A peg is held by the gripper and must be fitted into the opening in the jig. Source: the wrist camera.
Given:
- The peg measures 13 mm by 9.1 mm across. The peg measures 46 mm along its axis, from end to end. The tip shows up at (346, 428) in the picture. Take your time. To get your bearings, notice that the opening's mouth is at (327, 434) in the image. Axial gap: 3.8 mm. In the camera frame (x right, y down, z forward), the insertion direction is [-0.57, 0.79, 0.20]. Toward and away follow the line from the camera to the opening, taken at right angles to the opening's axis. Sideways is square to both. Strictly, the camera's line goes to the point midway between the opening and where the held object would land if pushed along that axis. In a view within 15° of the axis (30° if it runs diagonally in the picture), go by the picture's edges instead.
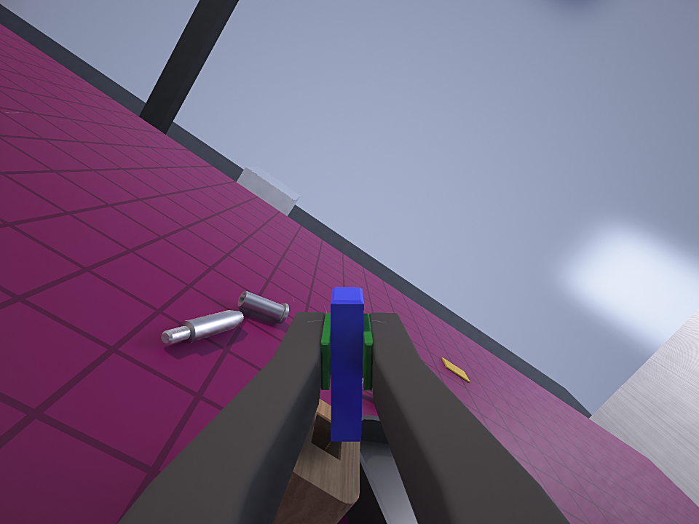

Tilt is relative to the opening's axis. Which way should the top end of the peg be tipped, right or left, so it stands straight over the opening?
It should be tipped right.
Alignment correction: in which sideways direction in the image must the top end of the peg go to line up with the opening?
Right
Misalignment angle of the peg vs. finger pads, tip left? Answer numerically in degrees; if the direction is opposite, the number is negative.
0
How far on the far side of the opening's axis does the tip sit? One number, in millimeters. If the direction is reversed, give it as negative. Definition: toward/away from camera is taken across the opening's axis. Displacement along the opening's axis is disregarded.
3.5
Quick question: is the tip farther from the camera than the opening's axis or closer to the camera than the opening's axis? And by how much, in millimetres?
3.5 mm farther
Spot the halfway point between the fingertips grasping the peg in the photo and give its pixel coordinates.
(347, 333)
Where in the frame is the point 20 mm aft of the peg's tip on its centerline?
(346, 373)
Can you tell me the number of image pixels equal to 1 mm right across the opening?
3.3
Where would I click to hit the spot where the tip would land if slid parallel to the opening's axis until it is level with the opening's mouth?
(339, 437)
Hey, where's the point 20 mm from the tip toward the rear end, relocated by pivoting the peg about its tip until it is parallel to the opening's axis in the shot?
(383, 383)
